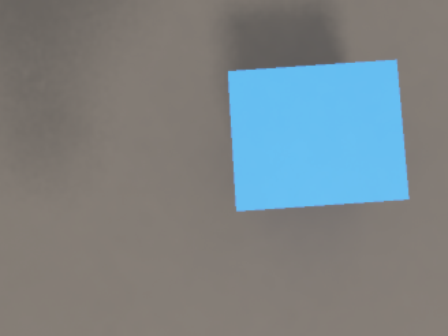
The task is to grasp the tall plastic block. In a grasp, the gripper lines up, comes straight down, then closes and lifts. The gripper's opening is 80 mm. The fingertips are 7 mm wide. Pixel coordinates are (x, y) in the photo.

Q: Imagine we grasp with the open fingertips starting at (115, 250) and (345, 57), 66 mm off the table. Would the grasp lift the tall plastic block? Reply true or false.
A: false
